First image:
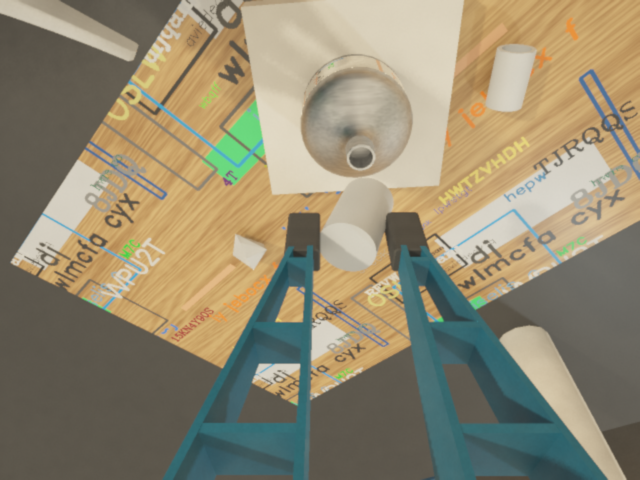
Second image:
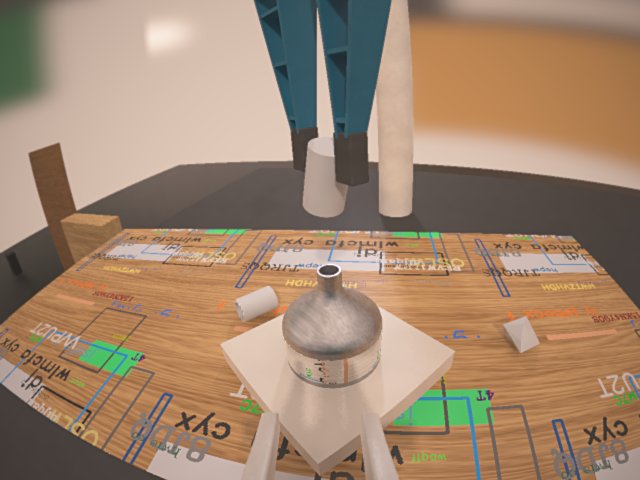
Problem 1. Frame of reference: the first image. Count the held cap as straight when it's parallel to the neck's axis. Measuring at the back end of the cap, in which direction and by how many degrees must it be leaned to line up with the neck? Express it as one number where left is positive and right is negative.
-18°

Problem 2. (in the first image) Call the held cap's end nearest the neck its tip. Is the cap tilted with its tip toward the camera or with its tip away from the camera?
It's tilted 4° with its tip away from the camera.

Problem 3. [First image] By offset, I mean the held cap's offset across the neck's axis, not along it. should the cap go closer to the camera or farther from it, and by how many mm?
farther from the camera, 1 mm
